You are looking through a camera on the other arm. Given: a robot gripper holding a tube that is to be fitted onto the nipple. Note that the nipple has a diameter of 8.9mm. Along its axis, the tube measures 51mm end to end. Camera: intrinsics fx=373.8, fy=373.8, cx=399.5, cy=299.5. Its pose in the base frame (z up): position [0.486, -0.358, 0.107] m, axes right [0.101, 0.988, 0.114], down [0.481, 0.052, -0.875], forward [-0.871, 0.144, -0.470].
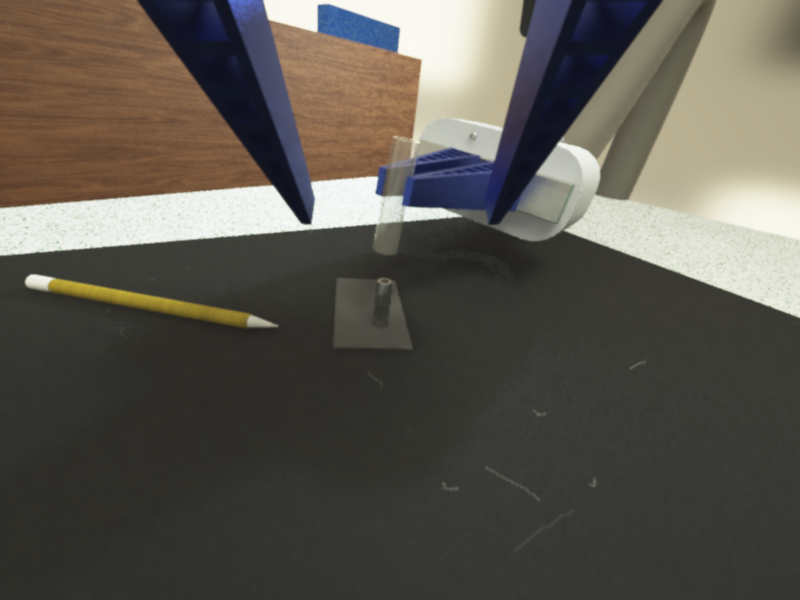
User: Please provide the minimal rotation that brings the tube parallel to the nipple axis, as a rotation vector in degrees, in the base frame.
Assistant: [5, -1, 0]
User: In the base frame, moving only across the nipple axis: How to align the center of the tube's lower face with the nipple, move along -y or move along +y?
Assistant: +y
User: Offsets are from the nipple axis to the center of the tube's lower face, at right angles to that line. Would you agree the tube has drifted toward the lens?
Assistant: No
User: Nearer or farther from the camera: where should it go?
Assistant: nearer
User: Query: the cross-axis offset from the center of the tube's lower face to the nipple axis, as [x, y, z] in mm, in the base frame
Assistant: [5.0, 1.0, 0.0]
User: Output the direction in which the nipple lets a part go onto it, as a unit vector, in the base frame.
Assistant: [0.00, 0.00, -1.00]
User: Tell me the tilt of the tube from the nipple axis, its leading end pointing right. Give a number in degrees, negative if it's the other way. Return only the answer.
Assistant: -5
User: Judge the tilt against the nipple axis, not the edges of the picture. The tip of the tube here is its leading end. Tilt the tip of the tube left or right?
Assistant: Right
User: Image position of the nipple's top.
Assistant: (384, 281)
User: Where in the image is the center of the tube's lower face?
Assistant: (384, 250)
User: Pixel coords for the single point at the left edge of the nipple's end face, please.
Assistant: (377, 280)
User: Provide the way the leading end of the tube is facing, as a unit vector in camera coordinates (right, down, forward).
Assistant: [-0.20, 0.86, 0.47]
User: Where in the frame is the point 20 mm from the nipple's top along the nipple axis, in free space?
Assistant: (388, 242)
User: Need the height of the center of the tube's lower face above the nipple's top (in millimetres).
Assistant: 14.1
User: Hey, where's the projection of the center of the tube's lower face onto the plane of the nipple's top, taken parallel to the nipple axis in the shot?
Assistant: (382, 276)
